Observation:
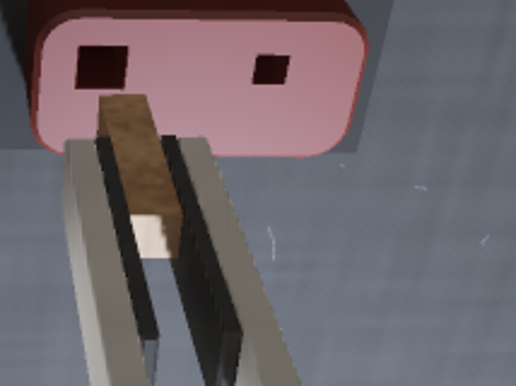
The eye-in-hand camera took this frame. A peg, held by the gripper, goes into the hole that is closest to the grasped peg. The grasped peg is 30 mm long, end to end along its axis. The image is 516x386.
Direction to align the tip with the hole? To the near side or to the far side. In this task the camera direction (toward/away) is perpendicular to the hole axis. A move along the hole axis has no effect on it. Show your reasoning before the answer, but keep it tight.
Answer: Tip at (120, 114), hole at (101, 67)
Gap along the axis ≈ 12.6 mm
Pushed straight in, it lands at (110, 73)
Its miss has a component of 7.6 px to the far side
Scale that way ≈ 5.16 px/mm
Offset = 7.6 / 5.16 = 1.5 mm
Final answer: Near side

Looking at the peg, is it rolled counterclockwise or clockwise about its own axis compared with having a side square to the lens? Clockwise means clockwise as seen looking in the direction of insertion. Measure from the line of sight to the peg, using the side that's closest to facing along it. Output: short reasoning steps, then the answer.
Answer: Across its tip, its midline runs from (98, 114) to (143, 113)
Square to the camera, that would run from (98, 119) to (143, 108)
So it's rolled about 16° clockwise
Final answer: Clockwise

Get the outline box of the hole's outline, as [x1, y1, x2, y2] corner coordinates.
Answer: [75, 45, 128, 89]

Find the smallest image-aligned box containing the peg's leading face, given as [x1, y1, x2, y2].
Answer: [96, 94, 145, 133]

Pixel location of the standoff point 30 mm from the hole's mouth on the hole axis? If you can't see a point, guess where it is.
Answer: (128, 173)

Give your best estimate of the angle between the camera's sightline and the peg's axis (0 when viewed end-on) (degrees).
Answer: 34°
